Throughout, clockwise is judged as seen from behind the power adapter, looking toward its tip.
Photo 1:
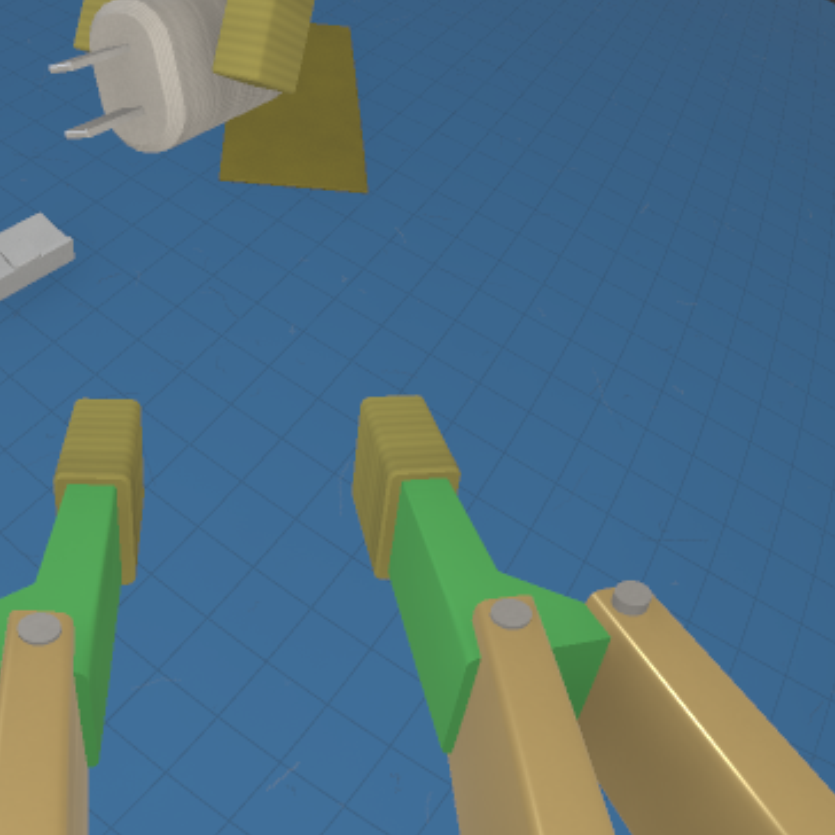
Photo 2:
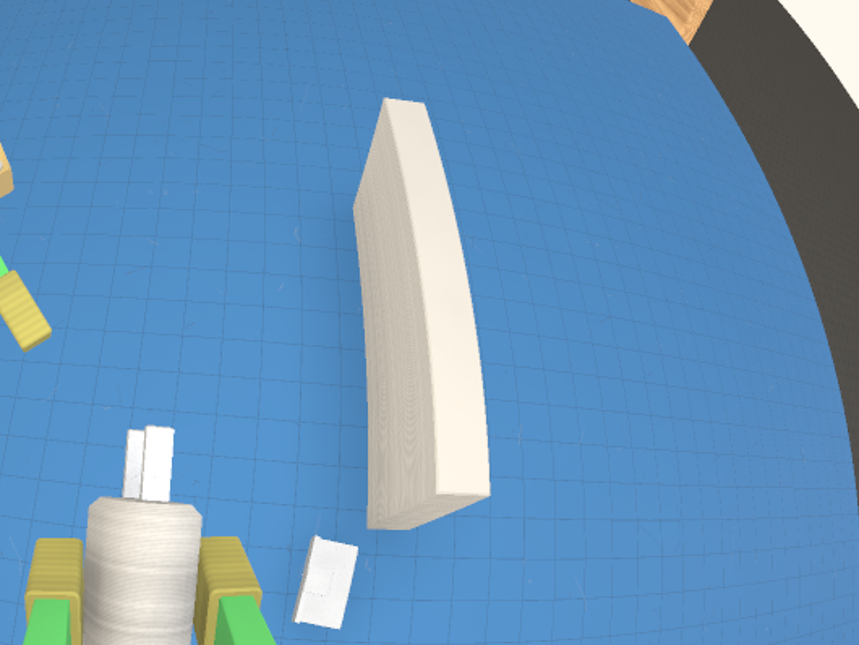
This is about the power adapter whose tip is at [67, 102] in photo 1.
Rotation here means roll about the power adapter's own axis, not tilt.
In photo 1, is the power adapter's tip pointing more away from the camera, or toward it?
toward
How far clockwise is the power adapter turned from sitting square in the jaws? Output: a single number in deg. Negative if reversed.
15
